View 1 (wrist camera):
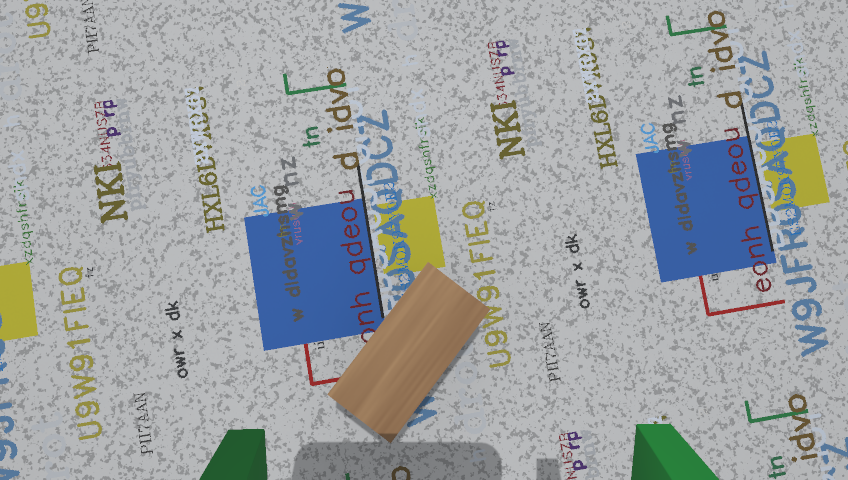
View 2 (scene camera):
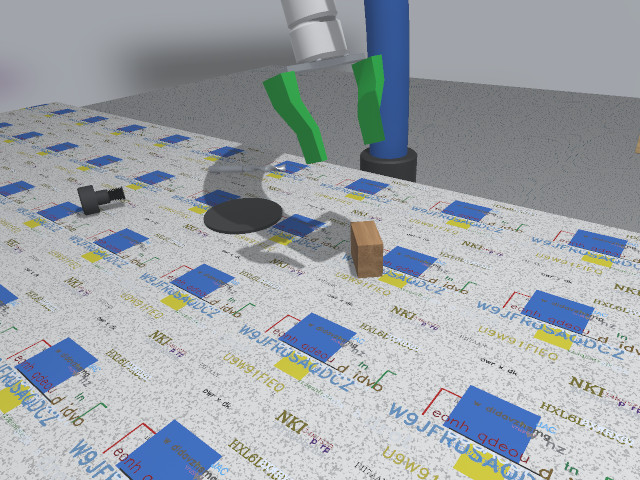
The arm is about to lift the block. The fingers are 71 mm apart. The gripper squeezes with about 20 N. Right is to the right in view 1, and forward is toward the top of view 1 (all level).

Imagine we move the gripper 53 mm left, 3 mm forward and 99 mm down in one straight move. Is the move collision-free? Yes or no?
No

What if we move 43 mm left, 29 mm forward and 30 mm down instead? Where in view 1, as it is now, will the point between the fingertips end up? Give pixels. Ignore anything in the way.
(260, 326)

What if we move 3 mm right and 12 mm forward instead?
(467, 419)
